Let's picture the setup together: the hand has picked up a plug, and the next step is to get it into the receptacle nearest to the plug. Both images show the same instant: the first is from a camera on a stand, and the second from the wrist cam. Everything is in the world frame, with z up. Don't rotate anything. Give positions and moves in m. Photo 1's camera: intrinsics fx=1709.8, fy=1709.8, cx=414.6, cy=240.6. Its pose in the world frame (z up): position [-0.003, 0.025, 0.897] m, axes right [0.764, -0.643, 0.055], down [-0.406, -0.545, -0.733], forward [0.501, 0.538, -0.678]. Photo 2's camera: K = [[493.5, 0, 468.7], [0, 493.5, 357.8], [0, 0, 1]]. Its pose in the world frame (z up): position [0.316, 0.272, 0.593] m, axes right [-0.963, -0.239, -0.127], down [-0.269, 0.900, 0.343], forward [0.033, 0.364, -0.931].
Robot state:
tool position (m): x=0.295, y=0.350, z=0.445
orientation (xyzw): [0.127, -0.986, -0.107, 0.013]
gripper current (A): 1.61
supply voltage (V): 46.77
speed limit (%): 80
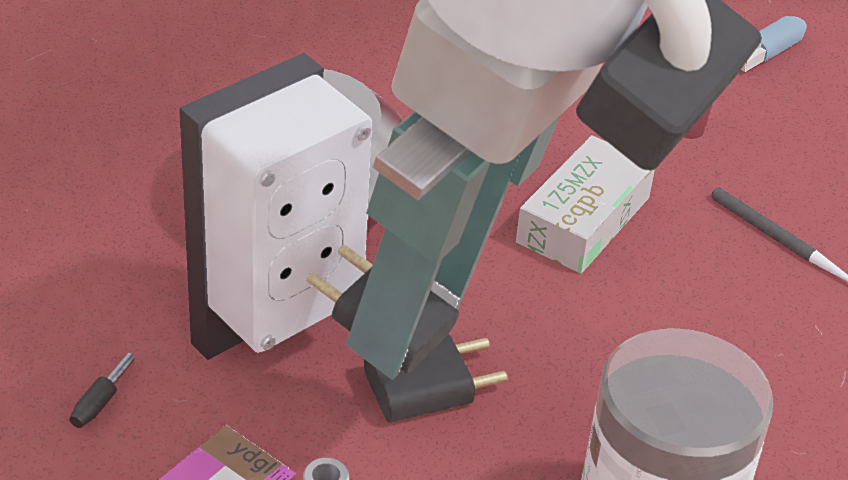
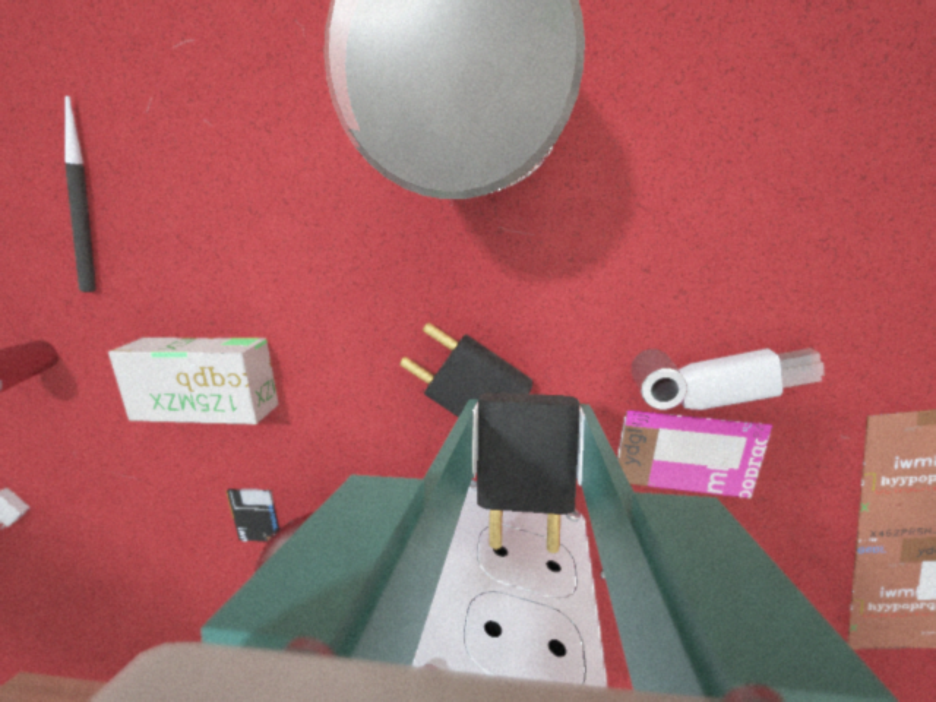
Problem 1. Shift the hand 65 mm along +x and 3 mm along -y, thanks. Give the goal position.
x=0.360, y=0.347, z=0.445
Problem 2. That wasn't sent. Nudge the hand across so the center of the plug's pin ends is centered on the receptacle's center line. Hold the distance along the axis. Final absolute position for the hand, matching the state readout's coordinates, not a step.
x=0.292, y=0.350, z=0.441
